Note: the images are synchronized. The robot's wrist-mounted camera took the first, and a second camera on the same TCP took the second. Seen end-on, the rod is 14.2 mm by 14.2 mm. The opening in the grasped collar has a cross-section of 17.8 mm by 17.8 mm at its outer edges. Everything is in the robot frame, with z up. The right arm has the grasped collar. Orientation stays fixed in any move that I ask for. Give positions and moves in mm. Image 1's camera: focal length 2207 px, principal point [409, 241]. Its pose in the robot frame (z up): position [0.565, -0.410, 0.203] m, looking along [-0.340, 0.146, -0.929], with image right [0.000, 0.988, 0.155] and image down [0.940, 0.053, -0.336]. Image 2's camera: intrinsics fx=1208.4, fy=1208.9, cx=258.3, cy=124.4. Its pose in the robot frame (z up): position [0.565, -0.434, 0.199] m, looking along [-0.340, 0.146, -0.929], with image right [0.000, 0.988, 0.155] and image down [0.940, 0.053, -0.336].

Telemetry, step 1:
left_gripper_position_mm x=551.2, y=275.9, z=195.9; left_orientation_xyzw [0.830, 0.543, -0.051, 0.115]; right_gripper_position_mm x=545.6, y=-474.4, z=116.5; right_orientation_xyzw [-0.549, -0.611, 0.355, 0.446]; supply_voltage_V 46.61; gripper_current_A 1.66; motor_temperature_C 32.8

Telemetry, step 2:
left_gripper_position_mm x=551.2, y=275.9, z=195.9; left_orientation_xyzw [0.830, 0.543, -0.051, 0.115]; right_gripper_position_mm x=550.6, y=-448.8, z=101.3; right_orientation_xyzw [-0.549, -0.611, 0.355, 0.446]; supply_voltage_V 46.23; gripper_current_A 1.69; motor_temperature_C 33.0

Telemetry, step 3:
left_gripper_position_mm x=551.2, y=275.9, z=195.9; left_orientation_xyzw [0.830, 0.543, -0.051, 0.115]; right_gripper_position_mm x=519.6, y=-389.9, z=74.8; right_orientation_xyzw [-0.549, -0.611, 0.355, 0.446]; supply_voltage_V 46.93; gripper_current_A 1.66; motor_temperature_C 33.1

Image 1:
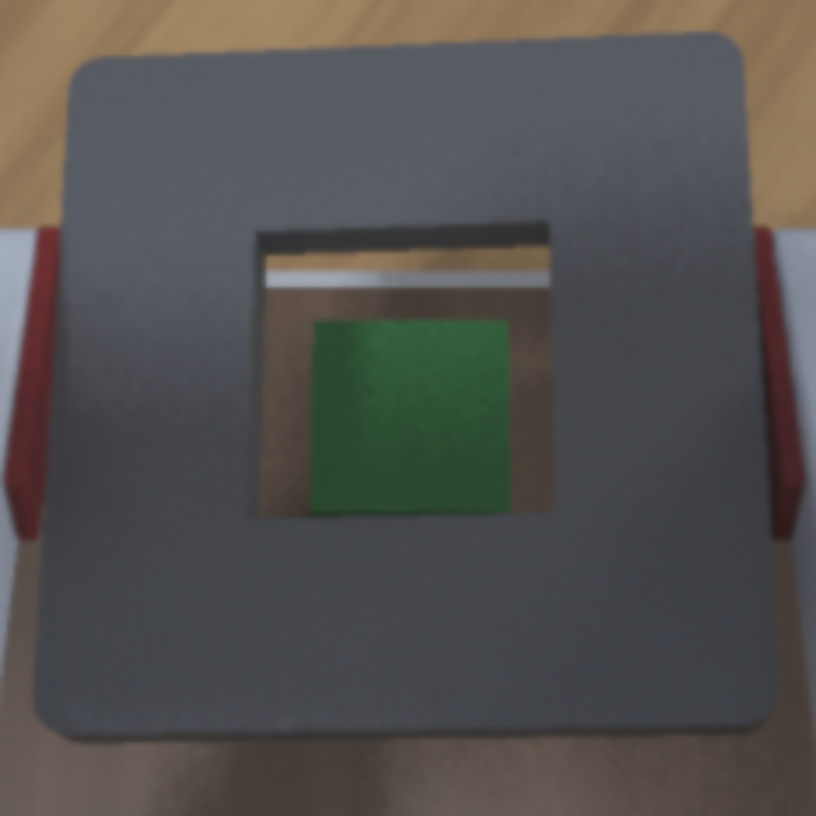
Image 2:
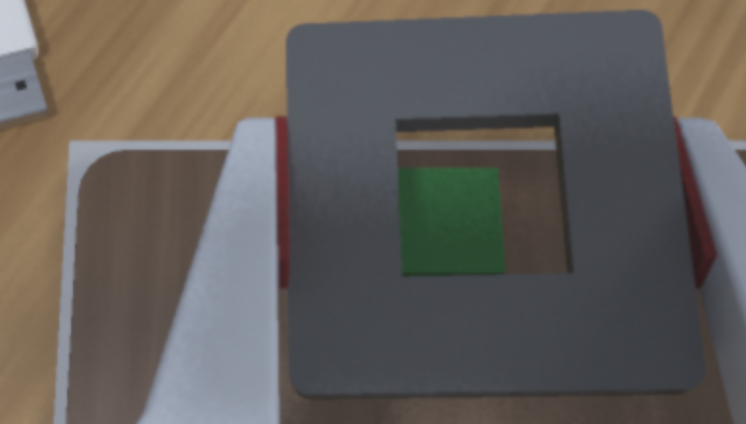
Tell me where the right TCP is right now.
x=519.6, y=-389.9, z=74.8
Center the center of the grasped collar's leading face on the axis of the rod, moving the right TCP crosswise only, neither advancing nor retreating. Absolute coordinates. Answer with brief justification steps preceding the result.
Now at x=519.6, y=-389.9, z=74.8
Move by x=-4.8, y=0.2, z=0.0
x: 519.6 - 4.8 = 514.8
y: -389.9 + 0.2 = -389.7
z: 74.8 + 0.0 = 74.8
So: x=514.8, y=-389.7, z=74.8
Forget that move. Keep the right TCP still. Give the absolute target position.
x=519.6, y=-389.9, z=74.8
